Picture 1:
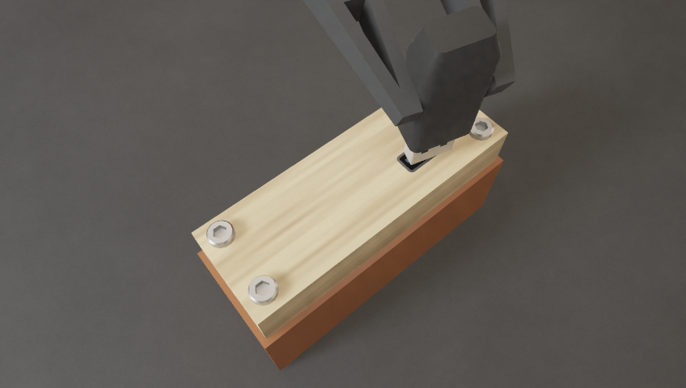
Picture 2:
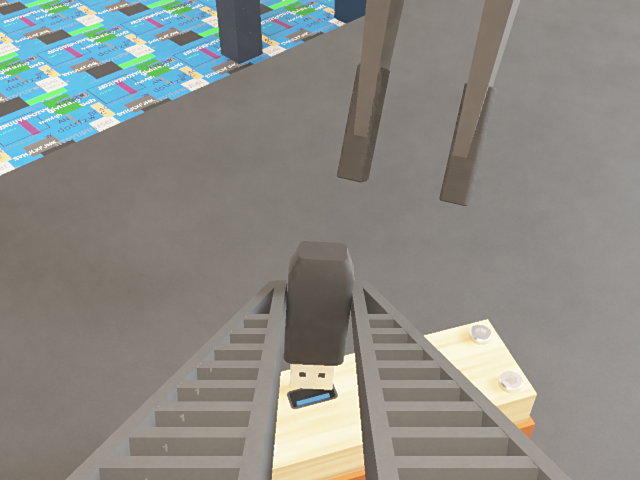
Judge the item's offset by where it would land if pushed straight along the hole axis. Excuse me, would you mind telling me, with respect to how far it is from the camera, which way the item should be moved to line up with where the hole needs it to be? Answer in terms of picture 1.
Farther from the camera

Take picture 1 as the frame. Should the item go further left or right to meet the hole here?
left

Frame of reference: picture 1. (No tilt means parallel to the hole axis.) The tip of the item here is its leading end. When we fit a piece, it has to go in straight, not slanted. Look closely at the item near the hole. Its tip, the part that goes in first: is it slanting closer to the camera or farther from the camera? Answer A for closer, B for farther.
B

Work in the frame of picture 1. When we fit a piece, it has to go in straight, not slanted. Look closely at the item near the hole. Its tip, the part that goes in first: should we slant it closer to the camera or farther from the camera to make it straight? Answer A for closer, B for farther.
A

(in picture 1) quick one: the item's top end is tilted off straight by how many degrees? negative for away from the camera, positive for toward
+8°

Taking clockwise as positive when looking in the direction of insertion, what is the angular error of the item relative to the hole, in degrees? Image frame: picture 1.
18°
